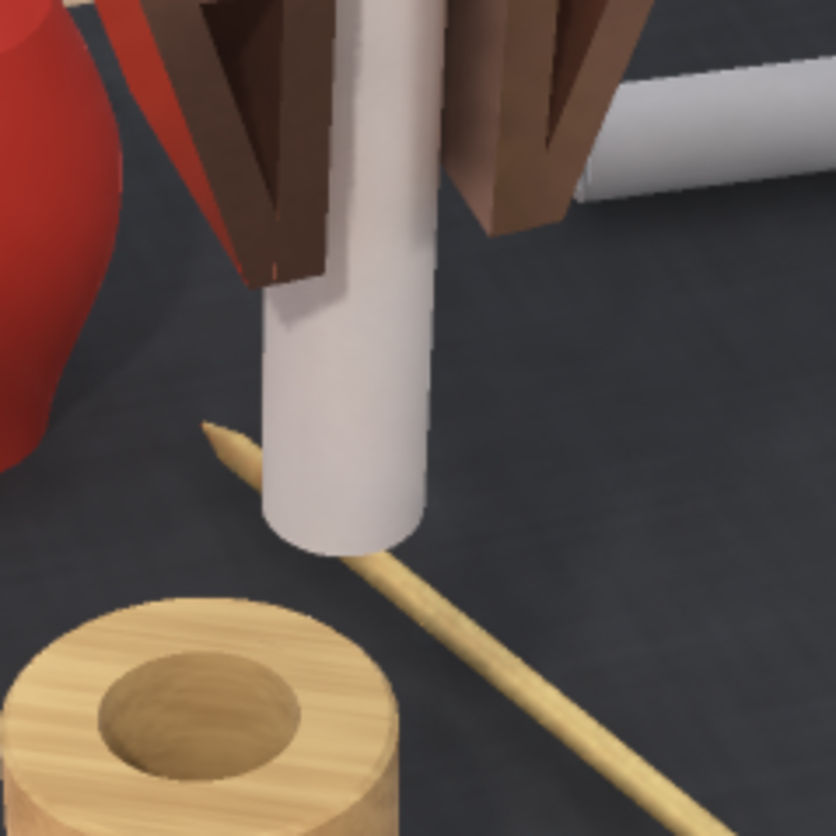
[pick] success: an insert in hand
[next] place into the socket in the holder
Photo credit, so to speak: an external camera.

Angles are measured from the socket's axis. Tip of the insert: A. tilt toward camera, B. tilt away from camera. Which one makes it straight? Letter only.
A

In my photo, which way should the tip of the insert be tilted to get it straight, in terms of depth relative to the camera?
Toward the camera

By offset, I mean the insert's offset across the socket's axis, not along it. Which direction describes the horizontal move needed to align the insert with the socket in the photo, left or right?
Left

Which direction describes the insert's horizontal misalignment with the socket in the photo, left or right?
Right

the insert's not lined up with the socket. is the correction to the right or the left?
to the left

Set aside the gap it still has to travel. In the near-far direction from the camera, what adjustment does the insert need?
Move it nearer the camera.

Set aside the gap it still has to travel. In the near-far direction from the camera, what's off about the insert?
It's too far from the camera.
